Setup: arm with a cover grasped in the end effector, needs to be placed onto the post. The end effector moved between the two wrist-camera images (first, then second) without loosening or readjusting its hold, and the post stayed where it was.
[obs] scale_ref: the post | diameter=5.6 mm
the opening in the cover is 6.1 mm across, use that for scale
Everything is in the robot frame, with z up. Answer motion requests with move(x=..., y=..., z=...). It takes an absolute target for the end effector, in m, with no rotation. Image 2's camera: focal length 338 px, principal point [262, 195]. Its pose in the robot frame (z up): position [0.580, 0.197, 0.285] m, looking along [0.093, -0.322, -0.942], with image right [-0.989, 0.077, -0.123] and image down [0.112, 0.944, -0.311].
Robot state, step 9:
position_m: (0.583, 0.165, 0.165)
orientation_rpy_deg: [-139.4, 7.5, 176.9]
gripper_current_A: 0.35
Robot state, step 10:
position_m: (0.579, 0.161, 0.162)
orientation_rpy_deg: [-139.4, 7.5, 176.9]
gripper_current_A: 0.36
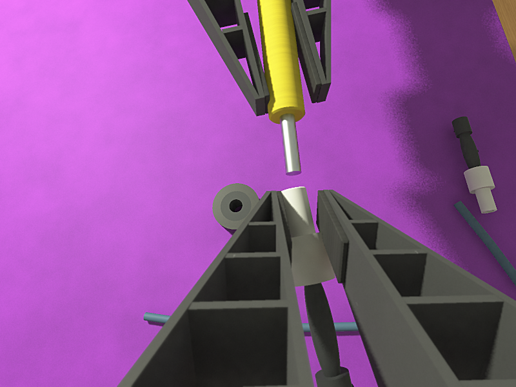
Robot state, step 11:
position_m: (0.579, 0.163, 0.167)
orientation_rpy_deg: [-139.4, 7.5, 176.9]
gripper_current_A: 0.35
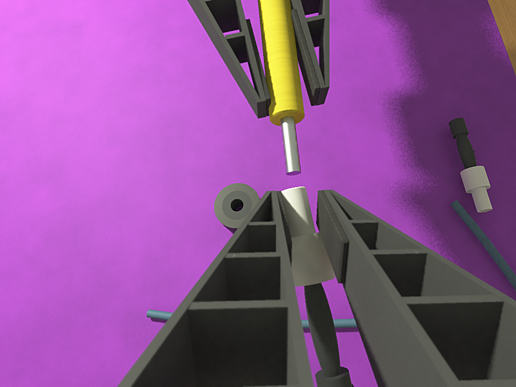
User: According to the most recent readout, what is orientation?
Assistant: [-139.4, 7.5, 176.9]
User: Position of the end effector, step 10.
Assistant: (0.579, 0.161, 0.162)
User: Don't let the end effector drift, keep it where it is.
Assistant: move(x=0.579, y=0.163, z=0.167)
